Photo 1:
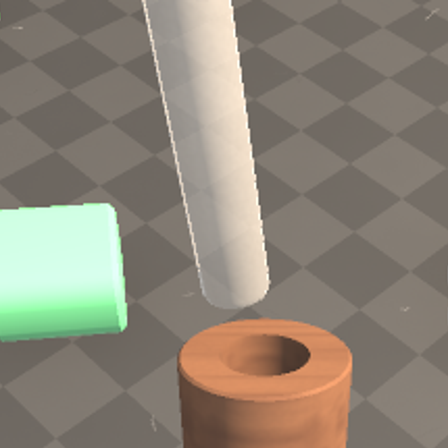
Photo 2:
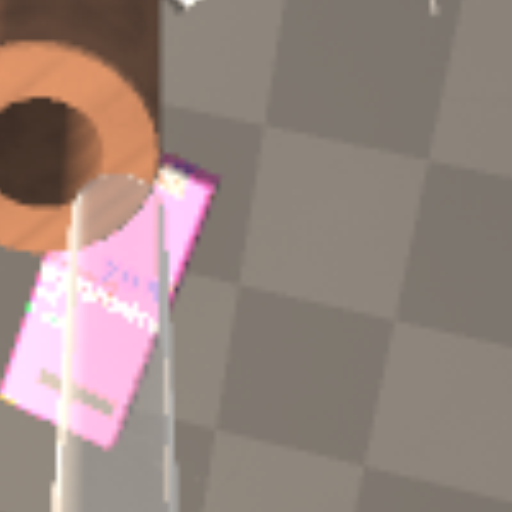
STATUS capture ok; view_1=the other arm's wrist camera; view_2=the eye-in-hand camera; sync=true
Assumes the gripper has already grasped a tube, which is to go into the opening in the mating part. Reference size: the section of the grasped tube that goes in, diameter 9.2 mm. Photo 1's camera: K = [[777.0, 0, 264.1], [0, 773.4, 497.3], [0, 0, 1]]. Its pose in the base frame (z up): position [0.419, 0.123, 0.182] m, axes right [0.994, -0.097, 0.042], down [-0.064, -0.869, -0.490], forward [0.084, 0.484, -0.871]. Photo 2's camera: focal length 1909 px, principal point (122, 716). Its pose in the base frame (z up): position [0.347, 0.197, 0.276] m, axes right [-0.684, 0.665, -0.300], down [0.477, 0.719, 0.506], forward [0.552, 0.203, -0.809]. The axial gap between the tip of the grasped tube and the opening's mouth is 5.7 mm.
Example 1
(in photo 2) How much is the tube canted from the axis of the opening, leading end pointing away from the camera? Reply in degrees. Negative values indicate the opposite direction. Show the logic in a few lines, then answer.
If it were straight, the tube would be seen about 34° from end-on
It's seen about 23° from end-on
Its back end leans 34 - 23 = 11° closer to the camera, so its leading end points farther from the camera
Answer: 11

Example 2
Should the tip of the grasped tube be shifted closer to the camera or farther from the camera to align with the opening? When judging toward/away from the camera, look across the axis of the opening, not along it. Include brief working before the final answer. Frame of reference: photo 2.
Photo 2: leading end at (118, 214), opening at (41, 154)
Photo 1: leading end at (236, 292), opening at (264, 354)
Let g be the gap along the axis, d the offset away from photo 2's camera, and s the offset to the right in photo 2
s ≈ 7.7 mm
In photo 2 it looks 5.0 mm out along the axis: 0.53 g + 0.84 d - 0.03 s = 5.0
In photo 1 it looks 8.3 mm out along the axis: 0.89 g + 0.32 d + 0.31 s = 8.3
Solving: g = 5.7 mm, d = 2.6 mm
Answer: closer

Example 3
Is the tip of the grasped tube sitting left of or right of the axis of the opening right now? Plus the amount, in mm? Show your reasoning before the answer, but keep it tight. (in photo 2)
Leading end at (118, 214), opening at (41, 154)
Gap along the axis ≈ 5.7 mm
Pushed straight in, it lands at (119, 181)
Its miss has a component of 79.2 px right
Scale that way ≈ 10.24 px/mm
Offset = 79.2 / 10.24 = 7.7 mm
Answer: right, 7.7 mm
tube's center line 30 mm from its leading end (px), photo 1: (195, 49)
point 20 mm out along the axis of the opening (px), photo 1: (264, 200)
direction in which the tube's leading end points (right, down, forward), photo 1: [0.13, 0.70, 0.70]
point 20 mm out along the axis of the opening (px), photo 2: (32, 277)
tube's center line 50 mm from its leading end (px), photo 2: (115, 484)
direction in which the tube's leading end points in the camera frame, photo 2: [0.00, -0.62, 0.79]
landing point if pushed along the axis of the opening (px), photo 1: (237, 330)

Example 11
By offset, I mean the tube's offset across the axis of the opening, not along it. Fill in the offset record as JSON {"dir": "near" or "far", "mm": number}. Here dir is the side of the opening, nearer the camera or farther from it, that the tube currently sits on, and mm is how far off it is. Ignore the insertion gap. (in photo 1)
{"dir": "far", "mm": 7.3}

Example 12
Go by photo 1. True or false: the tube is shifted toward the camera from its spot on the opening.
False
